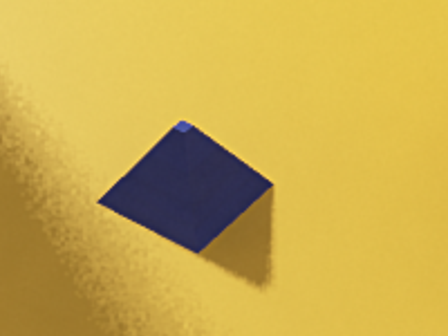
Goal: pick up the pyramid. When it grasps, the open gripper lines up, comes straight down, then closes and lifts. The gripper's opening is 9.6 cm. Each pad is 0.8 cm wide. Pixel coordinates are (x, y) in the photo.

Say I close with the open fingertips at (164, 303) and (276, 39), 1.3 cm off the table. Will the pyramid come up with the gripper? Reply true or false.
false
